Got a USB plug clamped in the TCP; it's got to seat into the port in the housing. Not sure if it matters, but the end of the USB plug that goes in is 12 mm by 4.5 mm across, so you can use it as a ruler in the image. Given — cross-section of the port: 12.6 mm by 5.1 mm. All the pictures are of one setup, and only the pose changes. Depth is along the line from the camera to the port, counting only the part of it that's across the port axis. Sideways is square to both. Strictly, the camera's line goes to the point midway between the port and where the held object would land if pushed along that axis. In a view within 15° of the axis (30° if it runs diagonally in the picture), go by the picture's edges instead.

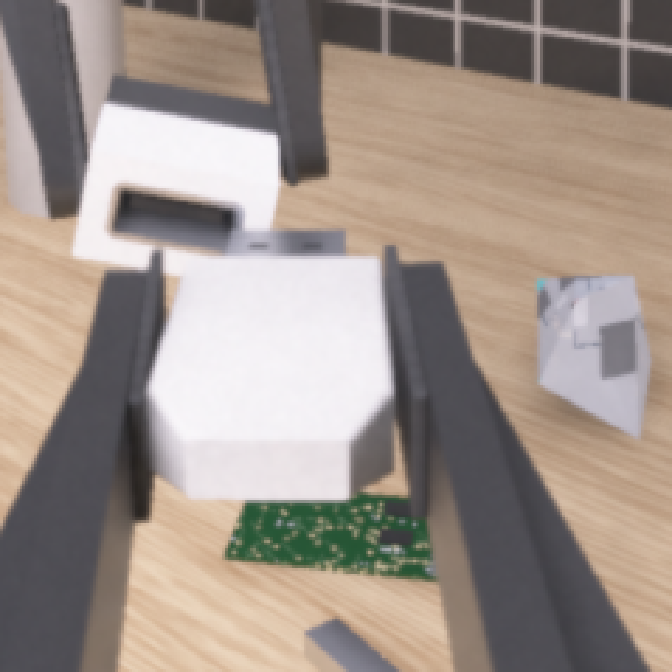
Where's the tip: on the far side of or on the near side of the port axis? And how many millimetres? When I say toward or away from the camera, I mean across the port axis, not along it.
2.0 mm to the far side
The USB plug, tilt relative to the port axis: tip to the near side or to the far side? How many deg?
7.5 deg to the far side
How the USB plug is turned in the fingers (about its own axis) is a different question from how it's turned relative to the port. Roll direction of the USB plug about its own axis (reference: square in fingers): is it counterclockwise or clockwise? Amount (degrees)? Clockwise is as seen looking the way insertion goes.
0.2 deg clockwise
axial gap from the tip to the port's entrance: 1.4 mm

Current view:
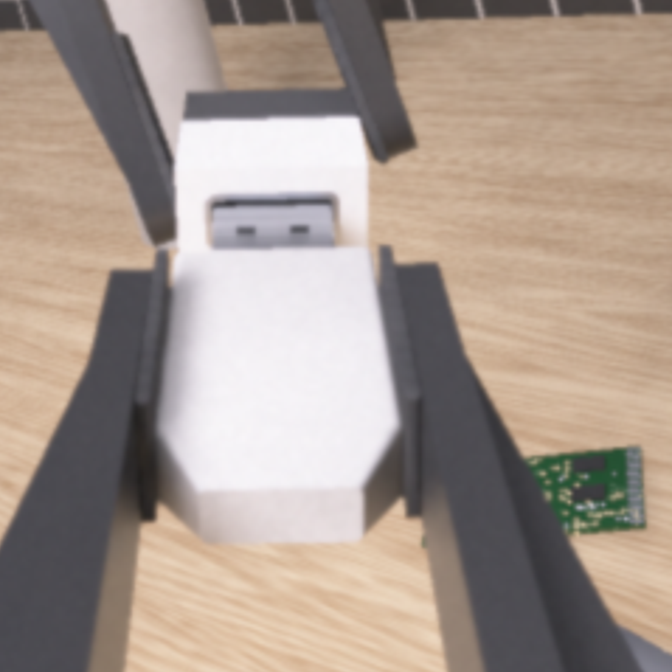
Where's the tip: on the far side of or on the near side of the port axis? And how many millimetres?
0.0 mm
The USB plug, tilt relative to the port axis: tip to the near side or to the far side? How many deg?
0.0 deg
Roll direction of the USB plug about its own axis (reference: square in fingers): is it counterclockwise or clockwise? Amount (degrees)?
0.0 deg
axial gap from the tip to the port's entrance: 0.9 mm

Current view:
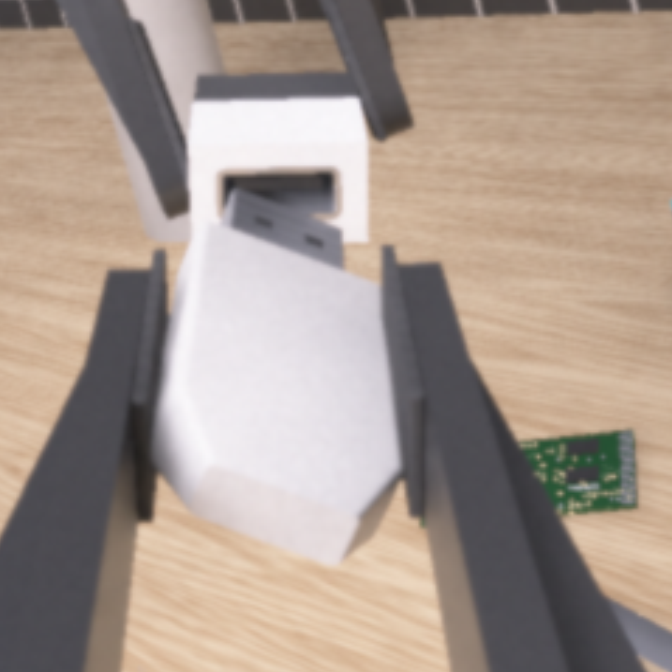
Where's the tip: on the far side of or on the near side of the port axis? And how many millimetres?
1.8 mm to the near side
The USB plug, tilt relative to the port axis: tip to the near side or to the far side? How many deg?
0.1 deg to the far side
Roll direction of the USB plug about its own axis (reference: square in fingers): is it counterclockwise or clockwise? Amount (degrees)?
23.0 deg clockwise
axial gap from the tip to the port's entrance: 11.7 mm

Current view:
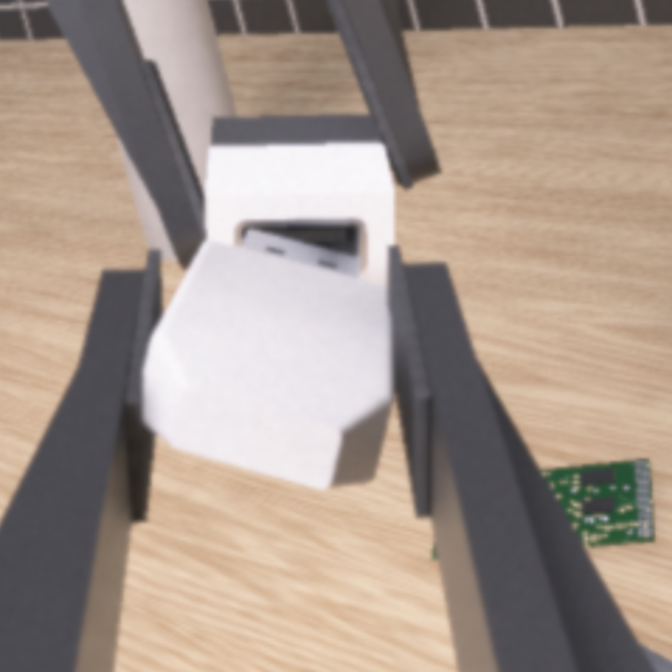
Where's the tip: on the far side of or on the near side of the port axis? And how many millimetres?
0.1 mm to the near side
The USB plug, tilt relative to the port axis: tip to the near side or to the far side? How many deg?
12.3 deg to the far side
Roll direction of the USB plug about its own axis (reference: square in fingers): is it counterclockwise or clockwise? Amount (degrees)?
15.0 deg clockwise
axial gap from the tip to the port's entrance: 4.0 mm

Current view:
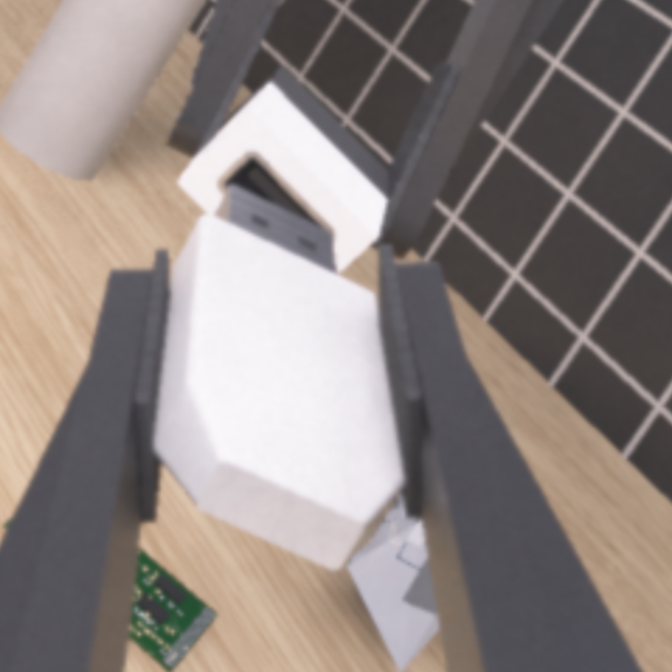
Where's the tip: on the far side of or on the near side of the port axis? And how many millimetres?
2.8 mm to the near side
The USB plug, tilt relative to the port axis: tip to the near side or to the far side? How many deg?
1.8 deg to the near side
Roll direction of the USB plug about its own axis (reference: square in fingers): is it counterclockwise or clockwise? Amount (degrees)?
29.0 deg clockwise
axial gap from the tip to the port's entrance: 12.0 mm

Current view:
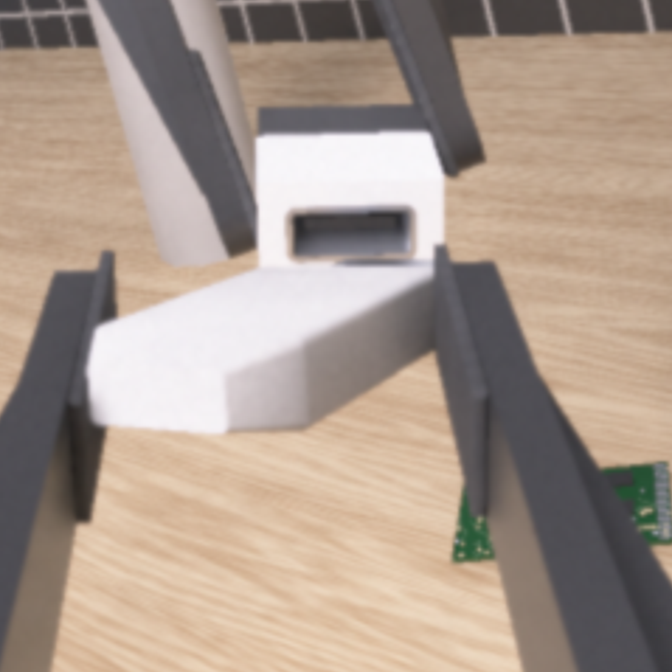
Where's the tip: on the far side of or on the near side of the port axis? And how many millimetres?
2.2 mm to the far side
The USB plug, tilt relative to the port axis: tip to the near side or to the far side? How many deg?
20.4 deg to the far side
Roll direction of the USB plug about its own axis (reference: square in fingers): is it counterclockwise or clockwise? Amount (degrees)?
2.9 deg counterclockwise
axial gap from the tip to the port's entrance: 7.9 mm

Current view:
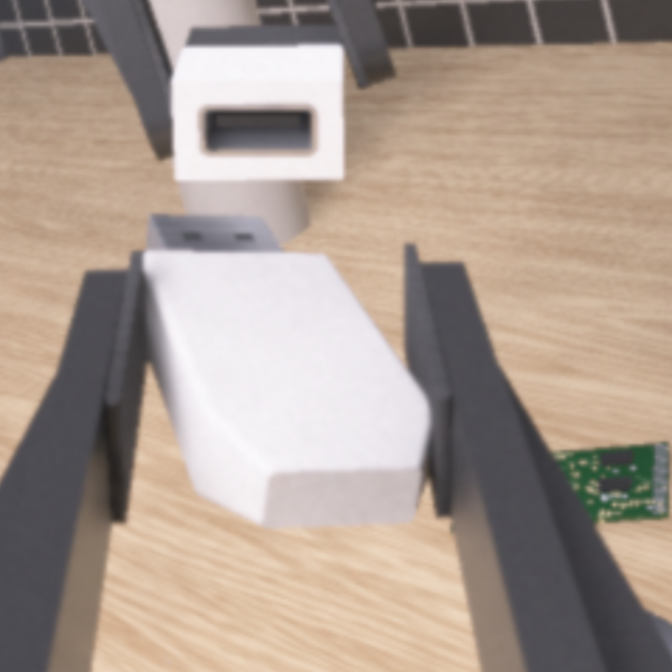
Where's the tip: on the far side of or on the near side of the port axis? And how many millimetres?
4.3 mm to the far side
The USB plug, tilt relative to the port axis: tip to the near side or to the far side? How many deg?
3.5 deg to the far side
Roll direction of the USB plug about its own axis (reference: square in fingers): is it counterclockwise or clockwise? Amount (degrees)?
8.6 deg clockwise
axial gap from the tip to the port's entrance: 21.0 mm

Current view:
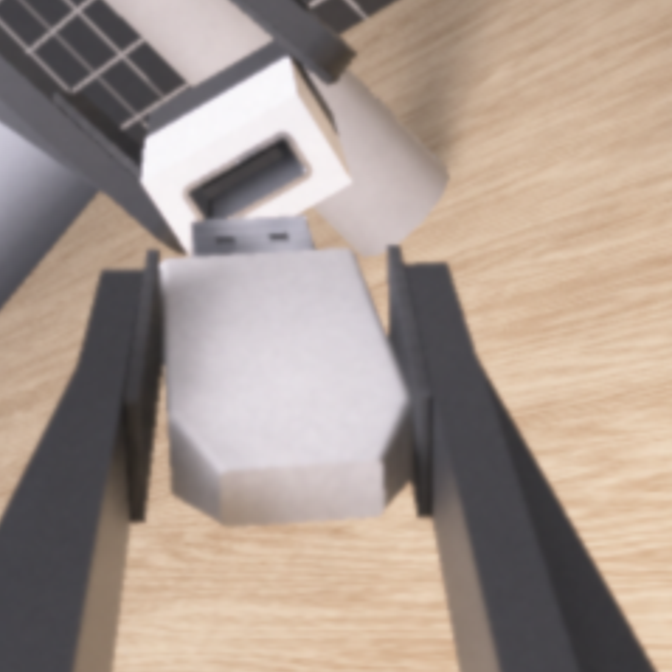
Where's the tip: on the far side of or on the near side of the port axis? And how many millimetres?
1.7 mm to the far side
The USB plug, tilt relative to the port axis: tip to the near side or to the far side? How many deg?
1.8 deg to the far side
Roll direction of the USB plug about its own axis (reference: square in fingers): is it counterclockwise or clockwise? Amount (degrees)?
0.2 deg counterclockwise
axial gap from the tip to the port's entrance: 10.5 mm
